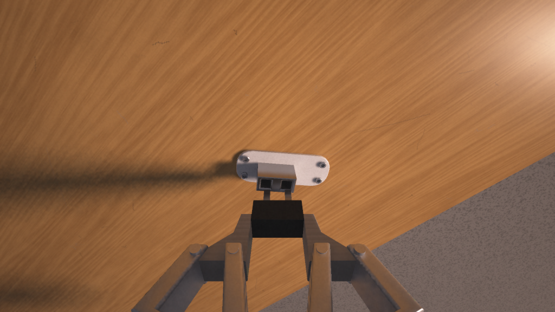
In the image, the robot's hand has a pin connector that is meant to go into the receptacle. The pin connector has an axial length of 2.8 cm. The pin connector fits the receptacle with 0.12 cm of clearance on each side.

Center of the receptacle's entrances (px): [276, 185]
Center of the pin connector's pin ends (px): [277, 191]
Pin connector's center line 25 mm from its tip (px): [277, 224]
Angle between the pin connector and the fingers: 0 degrees
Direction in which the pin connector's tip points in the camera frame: [0.00, -0.52, 0.86]
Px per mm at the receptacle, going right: 1.7
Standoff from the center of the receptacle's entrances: 1 mm
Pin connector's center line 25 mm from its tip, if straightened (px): [280, 224]
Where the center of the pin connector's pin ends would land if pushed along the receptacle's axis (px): [277, 191]
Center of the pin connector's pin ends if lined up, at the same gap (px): [276, 185]
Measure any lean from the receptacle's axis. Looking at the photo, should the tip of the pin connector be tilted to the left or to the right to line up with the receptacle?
To the left.
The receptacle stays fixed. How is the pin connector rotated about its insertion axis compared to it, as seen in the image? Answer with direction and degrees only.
counterclockwise 7 degrees
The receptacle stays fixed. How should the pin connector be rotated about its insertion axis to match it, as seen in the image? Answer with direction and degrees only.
clockwise 7 degrees
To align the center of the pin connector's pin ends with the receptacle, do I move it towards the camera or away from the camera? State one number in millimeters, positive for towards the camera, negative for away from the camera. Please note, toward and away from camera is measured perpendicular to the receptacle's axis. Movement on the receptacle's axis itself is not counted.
5
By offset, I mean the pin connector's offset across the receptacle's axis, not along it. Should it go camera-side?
Yes.
